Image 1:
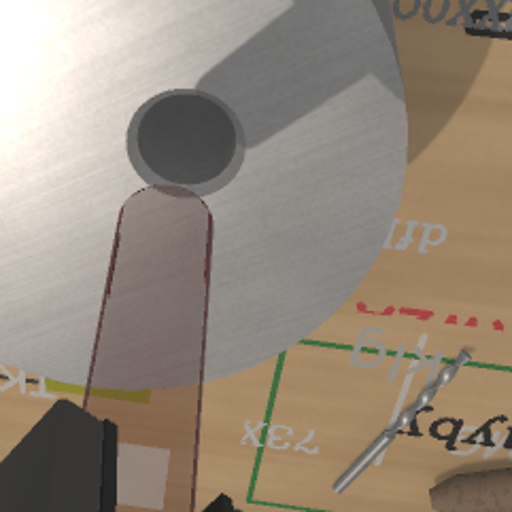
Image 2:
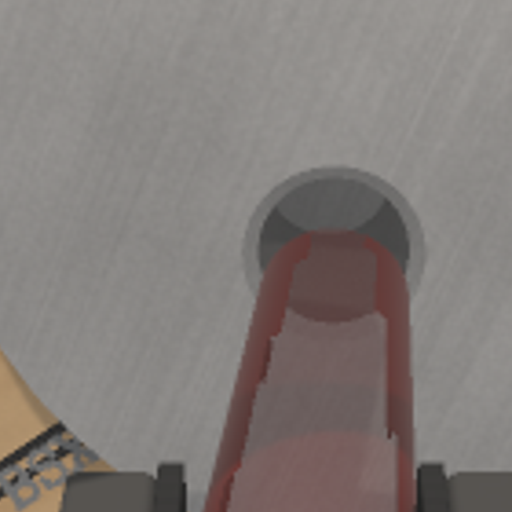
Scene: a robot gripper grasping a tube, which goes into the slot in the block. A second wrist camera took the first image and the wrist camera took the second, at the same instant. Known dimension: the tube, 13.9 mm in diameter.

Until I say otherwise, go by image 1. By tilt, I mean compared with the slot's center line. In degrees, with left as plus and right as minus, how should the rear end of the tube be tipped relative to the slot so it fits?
+3°
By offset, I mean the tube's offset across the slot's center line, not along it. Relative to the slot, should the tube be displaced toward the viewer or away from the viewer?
Toward the viewer
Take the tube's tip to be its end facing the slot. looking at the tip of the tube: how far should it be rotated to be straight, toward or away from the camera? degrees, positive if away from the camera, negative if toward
+2°
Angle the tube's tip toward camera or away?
away
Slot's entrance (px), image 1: (185, 145)
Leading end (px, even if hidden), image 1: (166, 221)
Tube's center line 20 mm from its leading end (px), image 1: (154, 310)
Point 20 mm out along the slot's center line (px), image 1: (171, 214)
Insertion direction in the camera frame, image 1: [0.14, -0.69, 0.71]
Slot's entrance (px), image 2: (334, 256)
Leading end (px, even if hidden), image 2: (334, 297)
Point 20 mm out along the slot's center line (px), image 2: (338, 318)
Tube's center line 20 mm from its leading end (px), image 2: (325, 374)
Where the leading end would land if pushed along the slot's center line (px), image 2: (330, 239)
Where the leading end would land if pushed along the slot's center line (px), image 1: (179, 155)
